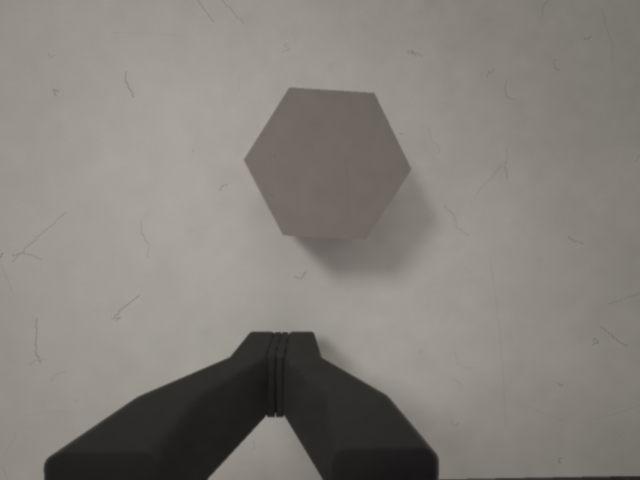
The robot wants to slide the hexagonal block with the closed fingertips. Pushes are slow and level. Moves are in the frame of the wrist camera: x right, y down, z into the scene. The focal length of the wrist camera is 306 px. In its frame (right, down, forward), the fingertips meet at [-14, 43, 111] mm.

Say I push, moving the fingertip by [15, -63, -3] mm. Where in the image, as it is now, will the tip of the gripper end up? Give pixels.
[323, 183]

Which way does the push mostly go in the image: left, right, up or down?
up

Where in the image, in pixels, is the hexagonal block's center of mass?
[326, 171]

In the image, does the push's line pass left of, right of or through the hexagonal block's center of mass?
Through it

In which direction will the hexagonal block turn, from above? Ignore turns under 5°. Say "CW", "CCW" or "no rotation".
no rotation

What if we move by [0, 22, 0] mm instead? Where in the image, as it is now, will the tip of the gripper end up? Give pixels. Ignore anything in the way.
[281, 417]
